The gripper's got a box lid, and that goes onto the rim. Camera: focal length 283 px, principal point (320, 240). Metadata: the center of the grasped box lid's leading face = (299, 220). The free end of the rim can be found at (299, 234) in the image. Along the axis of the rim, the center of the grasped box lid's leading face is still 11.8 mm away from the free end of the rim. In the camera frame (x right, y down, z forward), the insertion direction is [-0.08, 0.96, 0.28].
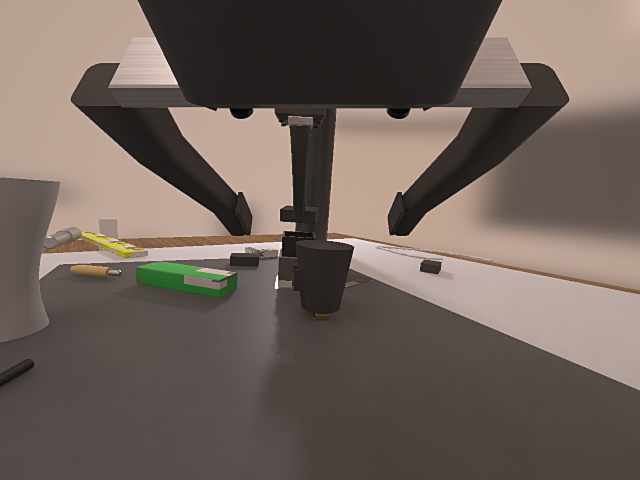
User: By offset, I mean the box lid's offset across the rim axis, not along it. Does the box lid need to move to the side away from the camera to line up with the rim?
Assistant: No

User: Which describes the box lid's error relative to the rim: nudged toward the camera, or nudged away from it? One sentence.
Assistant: It's nudged away from the camera.

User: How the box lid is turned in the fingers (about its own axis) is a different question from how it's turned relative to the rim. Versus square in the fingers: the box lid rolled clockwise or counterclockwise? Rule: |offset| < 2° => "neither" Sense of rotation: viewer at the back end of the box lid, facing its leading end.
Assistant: Clockwise

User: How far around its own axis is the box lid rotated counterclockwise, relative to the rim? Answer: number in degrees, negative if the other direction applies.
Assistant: -12.7

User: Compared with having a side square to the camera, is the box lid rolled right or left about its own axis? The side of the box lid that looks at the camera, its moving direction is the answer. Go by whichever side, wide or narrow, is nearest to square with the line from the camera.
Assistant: Left
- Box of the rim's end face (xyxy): [282, 230, 315, 238]
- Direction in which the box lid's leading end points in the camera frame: [-0.04, 0.96, 0.28]
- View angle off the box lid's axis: 77.5°
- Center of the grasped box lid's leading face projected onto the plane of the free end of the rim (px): (299, 231)
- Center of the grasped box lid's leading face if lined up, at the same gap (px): (299, 222)
